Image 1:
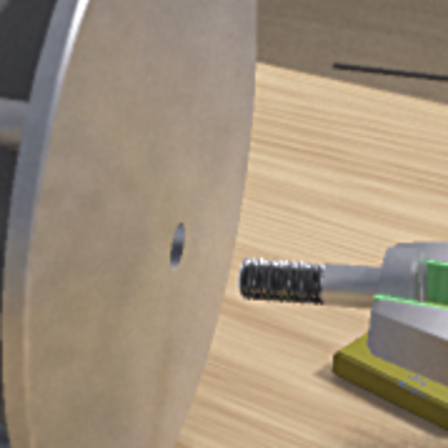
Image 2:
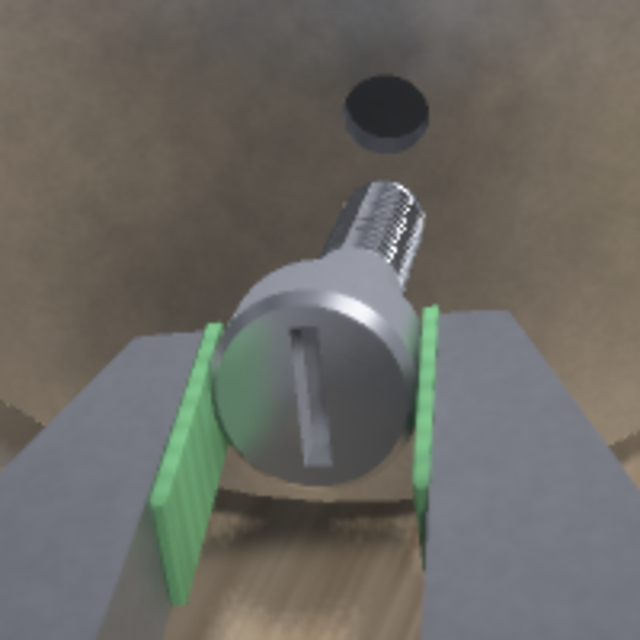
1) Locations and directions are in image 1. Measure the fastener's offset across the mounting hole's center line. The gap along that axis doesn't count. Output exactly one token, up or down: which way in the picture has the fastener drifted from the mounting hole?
down
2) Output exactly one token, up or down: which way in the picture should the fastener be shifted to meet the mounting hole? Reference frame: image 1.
up
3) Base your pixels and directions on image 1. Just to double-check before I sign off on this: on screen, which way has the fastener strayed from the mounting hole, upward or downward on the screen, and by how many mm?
Downward, 2.9 mm
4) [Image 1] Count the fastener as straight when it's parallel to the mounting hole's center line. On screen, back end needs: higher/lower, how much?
Lower, 6°
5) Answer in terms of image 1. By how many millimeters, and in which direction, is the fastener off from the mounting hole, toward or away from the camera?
1.7 mm away from the camera
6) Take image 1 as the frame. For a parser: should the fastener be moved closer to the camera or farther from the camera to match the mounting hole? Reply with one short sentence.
It should be moved closer to the camera.
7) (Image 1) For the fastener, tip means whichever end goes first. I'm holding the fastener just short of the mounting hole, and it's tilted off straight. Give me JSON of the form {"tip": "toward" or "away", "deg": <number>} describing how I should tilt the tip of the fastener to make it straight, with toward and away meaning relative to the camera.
{"tip": "toward", "deg": 8}
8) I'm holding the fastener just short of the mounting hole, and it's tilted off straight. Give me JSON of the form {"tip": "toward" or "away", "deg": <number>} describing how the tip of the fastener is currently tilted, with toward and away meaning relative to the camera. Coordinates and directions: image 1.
{"tip": "away", "deg": 8}
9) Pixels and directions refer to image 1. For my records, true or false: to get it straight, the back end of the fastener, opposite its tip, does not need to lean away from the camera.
False
